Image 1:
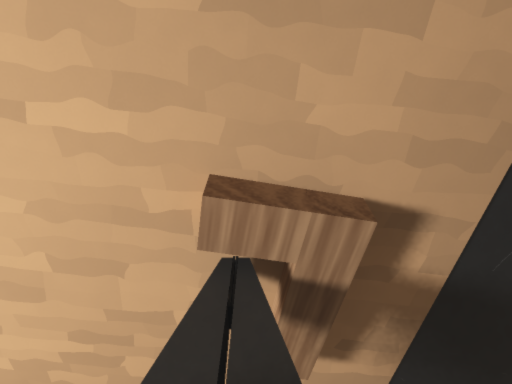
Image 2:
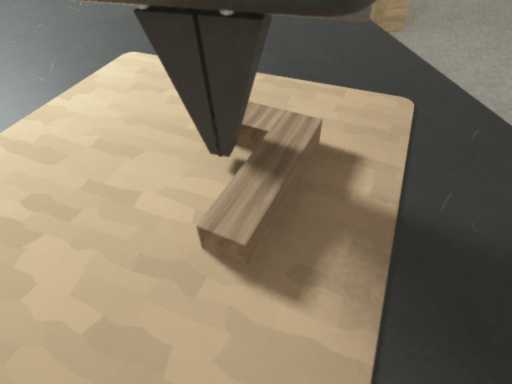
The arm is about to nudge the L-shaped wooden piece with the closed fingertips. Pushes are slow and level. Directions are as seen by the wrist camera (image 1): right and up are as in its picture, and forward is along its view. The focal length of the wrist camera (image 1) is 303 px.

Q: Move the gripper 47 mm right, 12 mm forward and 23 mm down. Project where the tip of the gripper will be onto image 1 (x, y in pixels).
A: (336, 309)

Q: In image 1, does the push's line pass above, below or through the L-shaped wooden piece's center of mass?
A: Below it

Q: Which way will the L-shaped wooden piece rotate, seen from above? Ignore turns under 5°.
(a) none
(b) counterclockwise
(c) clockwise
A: b
